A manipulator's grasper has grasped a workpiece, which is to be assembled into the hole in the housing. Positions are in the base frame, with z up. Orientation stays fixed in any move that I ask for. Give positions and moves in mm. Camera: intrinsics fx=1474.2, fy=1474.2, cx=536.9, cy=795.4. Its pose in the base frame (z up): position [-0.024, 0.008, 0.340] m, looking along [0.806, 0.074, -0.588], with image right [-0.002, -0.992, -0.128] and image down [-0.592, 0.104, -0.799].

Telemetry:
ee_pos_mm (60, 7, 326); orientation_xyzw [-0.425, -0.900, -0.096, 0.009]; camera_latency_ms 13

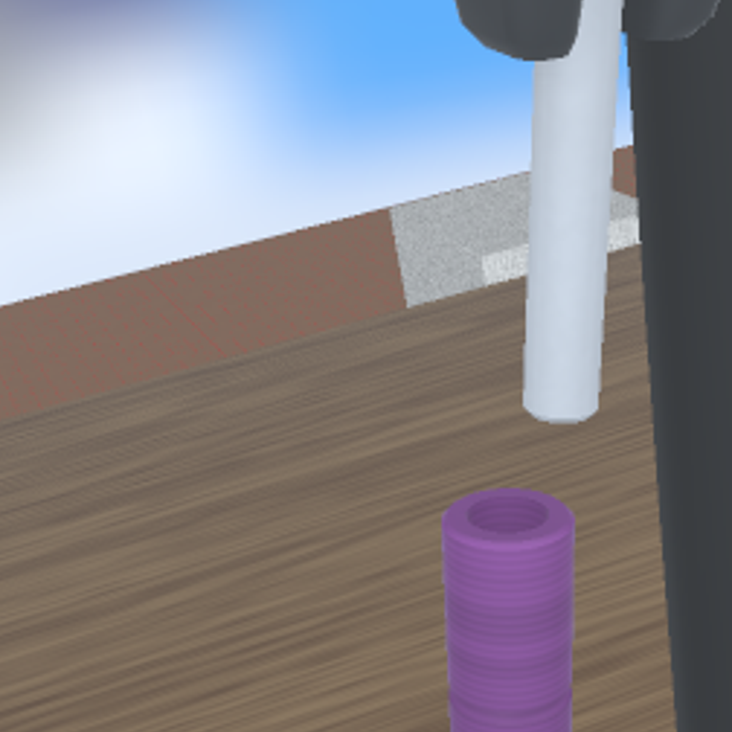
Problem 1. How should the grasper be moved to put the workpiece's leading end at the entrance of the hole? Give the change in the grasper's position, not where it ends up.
(10, 5, -11)

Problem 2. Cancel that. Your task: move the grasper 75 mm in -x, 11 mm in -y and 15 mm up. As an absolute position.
(-15, -4, 341)
